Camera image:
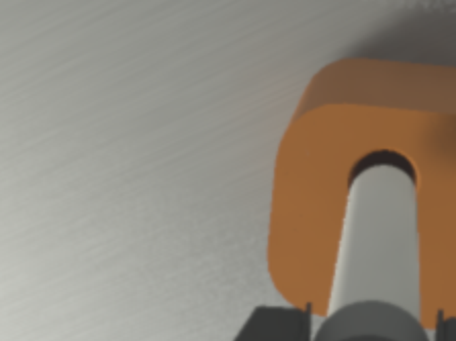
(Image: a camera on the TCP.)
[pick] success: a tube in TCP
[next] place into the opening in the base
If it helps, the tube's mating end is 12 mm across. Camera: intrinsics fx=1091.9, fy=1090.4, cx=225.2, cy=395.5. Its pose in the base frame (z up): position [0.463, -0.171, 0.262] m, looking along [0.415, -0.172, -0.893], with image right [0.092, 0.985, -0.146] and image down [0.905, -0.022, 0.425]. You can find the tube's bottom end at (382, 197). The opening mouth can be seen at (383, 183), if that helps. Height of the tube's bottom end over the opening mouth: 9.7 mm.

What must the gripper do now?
It's lined up and straight, so push it straight in.

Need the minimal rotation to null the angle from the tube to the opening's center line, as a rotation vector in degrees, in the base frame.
[0, 0, 0]

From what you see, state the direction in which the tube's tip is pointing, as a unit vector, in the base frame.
[0.00, 0.00, -1.00]

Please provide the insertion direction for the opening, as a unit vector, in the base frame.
[0.00, 0.00, -1.00]
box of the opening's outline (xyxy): [350, 150, 417, 215]
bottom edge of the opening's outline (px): (381, 215)
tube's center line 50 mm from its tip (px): (375, 289)
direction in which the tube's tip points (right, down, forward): [0.15, -0.42, 0.89]
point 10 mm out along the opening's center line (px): (382, 196)
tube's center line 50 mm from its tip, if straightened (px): (376, 291)
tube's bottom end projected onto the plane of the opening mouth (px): (383, 183)
